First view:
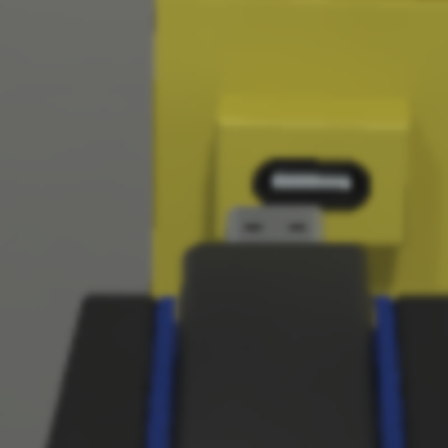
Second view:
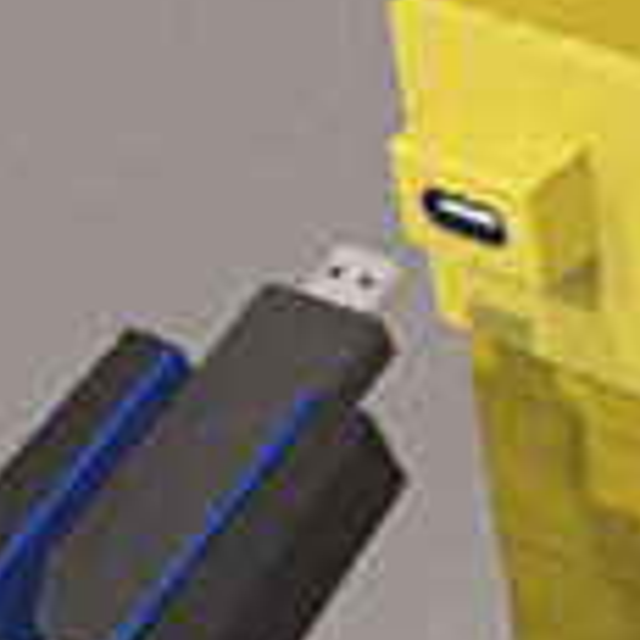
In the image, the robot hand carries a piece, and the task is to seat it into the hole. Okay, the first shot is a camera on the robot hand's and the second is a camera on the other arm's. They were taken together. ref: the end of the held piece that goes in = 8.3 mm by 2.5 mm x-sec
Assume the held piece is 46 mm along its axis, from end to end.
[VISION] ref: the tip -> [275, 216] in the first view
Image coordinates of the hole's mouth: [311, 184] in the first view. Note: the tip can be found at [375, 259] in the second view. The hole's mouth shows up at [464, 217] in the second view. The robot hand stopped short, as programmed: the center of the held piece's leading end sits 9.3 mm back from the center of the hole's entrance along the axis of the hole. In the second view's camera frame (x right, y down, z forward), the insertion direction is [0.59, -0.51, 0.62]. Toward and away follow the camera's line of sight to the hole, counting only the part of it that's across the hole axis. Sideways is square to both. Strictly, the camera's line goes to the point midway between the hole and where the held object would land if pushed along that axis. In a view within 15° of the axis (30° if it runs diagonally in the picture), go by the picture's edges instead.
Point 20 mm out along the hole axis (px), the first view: [308, 257]
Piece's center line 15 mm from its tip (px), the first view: [275, 326]
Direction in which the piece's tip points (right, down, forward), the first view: [0.00, -0.44, 0.90]
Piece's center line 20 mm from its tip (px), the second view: [250, 421]
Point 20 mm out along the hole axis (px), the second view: [320, 327]
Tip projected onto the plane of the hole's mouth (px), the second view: [440, 210]
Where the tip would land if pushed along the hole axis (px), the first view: [278, 184]
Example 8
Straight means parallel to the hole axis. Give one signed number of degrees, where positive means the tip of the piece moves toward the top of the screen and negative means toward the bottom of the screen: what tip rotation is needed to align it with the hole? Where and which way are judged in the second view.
-14
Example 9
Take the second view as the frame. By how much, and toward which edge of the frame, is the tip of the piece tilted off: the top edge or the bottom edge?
14° toward the top edge
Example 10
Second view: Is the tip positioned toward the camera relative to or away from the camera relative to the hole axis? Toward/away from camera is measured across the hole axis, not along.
Away
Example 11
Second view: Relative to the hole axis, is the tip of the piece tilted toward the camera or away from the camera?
Toward
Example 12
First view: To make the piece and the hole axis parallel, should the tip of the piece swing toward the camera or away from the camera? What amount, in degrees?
Away, 17°
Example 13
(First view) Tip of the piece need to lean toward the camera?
No
